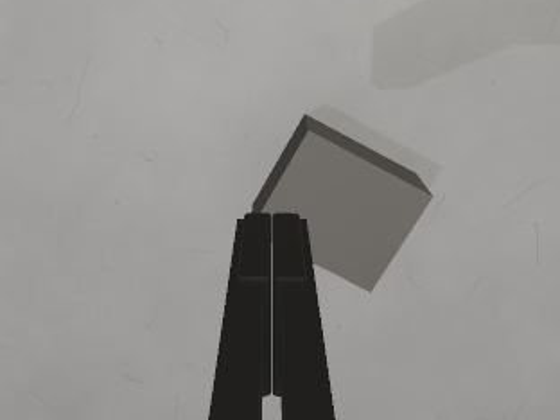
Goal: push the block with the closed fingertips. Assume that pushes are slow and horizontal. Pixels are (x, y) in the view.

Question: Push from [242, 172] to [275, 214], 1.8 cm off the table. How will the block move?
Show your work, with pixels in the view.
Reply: In the view, it goes mostly down.
The center of mass is at [336, 200].
The push's line passes left of the center of mass.
Pushing down, left of the center of mass, turns it counterclockwise.
Answer: It slides, and turns counterclockwise by about 25° (seen from above).
